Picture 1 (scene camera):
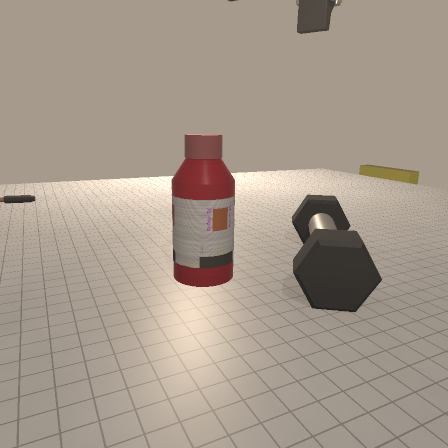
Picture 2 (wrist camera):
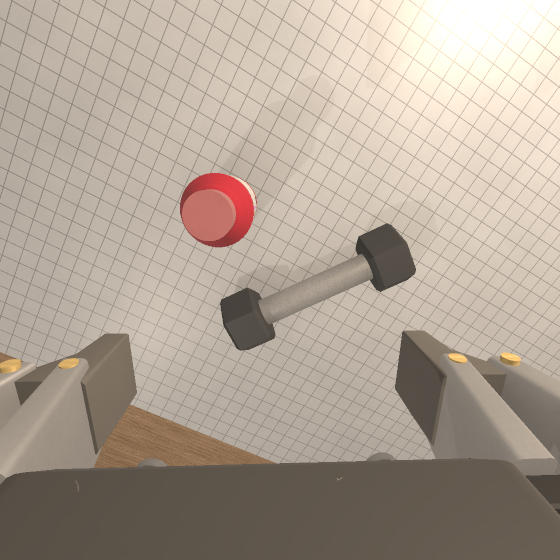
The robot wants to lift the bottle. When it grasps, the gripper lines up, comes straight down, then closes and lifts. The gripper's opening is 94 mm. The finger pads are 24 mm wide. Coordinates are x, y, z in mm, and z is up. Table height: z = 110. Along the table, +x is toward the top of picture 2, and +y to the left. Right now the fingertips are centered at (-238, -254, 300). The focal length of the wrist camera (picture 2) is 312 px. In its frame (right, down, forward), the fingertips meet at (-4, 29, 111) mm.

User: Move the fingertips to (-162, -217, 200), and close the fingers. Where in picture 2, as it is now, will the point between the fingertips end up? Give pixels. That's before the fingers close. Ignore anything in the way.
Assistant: (203, 156)

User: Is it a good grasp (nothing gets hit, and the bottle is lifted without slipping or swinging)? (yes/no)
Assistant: no

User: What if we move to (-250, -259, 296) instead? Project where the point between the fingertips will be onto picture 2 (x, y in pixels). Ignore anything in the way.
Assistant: (282, 384)

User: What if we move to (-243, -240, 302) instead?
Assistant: (229, 379)

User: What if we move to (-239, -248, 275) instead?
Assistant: (253, 334)

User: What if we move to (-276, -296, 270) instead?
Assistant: (356, 396)

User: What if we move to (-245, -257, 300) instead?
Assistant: (276, 381)

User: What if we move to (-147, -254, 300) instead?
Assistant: (264, 65)
